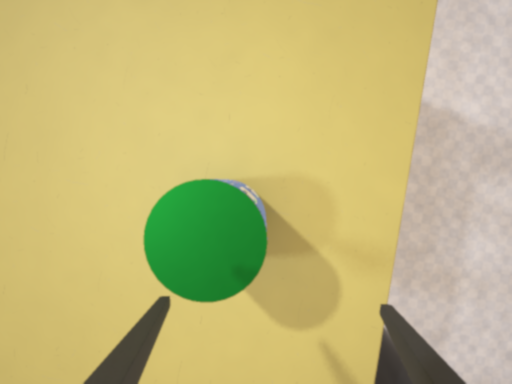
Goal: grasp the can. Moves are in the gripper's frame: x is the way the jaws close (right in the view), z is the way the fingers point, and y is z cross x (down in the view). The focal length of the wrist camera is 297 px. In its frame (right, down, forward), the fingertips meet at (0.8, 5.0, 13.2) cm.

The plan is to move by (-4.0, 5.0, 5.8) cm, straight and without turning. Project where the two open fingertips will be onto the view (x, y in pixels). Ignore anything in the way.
(142, 305) and (278, 310)

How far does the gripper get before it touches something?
All the way

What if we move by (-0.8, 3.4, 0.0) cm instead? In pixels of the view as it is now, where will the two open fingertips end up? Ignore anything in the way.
(158, 359) and (352, 367)

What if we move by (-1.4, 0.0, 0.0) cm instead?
(139, 299) and (347, 307)

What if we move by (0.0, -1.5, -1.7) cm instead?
(154, 295) and (402, 304)

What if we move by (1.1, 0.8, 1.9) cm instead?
(203, 290) and (385, 297)

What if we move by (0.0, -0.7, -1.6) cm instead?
(156, 312) and (398, 321)

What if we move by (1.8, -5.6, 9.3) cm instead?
(232, 146) and (368, 149)

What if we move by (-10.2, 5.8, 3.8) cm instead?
(35, 332) and (180, 338)

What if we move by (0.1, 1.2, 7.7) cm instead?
(206, 244) and (338, 249)
